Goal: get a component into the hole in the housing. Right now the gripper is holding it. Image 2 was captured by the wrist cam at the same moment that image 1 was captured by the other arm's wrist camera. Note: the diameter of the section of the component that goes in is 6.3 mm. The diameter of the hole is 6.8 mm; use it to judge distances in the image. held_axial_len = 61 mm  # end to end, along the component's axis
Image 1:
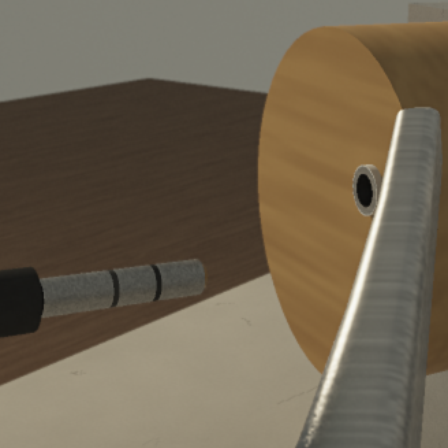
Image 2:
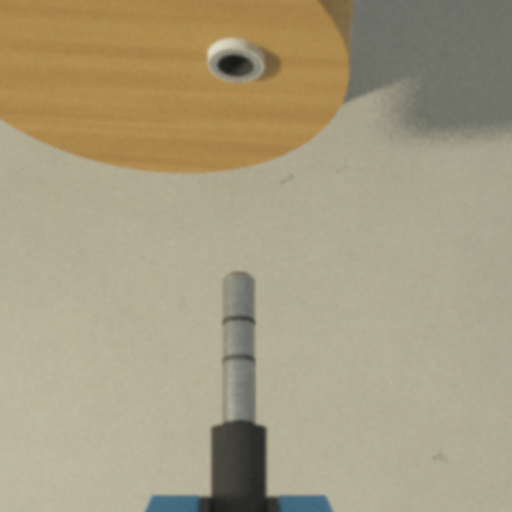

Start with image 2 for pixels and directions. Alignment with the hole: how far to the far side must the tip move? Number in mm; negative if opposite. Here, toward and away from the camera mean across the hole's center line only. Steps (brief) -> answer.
Image 2: tip at [238, 275], hole at [235, 65]
Image 1: tip at [202, 276], hole at [364, 190]
Let g be the gap along the axis, d the offset away from image 2's camera, and s the offset to the right in image 2
s ≈ 3.3 mm
In image 2 it looks 35.2 mm out along the axis: 0.85 g + 0.53 d - 0.01 s = 35.2
In image 1 it looks 11.3 mm across the axis (down is positive): 0.95 d + 0.31 s = 11.3
Solving: g = 34.7 mm, d = 10.8 mm
=> -10.8
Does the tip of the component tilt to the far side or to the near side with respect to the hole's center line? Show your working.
If it were straight, the component would be seen about 71° from end-on
It's seen about 67° from end-on
Its rear end leans 71 - 67 = 4° to the near side, so its tip points to the far side
=> far side
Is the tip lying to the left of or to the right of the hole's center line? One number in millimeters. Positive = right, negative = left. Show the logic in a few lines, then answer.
Tip at [238, 275], hole at [235, 65]
Gap along the axis ≈ 34.8 mm
Pushed straight in, it lands at [250, 100]
Its miss has a component of 17.6 px right
Scale that way ≈ 5.31 px/mm
Offset = 17.6 / 5.31 = 3.3 mm
=> 3.3
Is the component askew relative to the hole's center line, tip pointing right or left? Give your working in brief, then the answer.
Tip at [238, 275]
30 mm back along its center line: [238, 428]
If it were straight, that would be at [228, 429]
The difference has a component of 10.2 px right
At about 5.26 px/mm, that's 10.2 / 5.26 = 1.9 mm
Its rear end leans asin(1.9 / 30) = 4° that way, so its tip points left
=> left
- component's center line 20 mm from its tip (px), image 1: [92, 291]
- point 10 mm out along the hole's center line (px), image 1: [319, 196]
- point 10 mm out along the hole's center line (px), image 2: [231, 119]
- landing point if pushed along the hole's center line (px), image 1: [370, 247]
